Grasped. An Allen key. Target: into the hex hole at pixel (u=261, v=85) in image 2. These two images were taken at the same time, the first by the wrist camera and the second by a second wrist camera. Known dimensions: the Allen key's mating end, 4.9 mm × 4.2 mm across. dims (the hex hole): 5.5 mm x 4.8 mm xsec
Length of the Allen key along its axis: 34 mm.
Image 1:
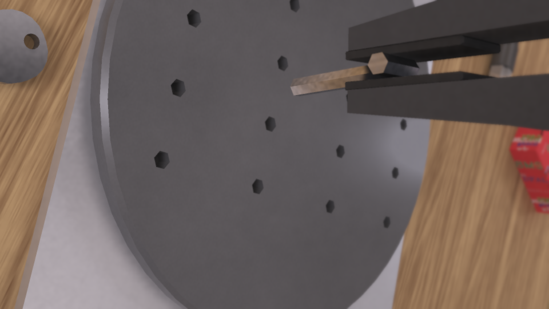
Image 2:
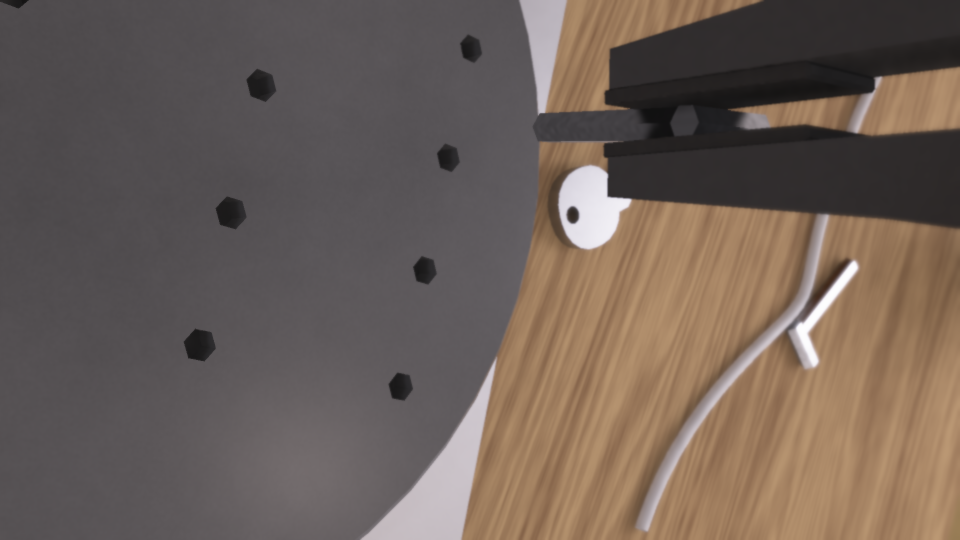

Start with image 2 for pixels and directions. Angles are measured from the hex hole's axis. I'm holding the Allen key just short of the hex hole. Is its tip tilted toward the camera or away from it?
Away from the camera.
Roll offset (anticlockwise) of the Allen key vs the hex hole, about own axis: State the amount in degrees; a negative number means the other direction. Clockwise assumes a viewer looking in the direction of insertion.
14
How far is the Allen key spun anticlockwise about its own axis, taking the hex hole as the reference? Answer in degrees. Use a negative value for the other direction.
14
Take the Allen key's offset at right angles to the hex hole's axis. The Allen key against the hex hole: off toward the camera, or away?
away
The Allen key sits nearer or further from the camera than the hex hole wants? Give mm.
Further, 24.8 mm.
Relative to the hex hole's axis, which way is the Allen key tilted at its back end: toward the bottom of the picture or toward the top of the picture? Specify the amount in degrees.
4° down
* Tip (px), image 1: (295, 87)
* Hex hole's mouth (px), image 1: (270, 124)
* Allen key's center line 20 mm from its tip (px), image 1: (360, 76)
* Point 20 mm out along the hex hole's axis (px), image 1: (314, 124)
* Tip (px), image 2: (544, 127)
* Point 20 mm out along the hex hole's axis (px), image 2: (320, 67)
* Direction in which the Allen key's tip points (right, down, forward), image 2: [-0.56, -0.10, 0.82]
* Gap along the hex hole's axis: 38.4 mm
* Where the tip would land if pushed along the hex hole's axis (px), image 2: (404, 149)
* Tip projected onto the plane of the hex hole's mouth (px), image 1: (205, 93)
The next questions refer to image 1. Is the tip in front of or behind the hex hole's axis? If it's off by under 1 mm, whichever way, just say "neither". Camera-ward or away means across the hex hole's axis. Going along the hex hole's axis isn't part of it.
In front
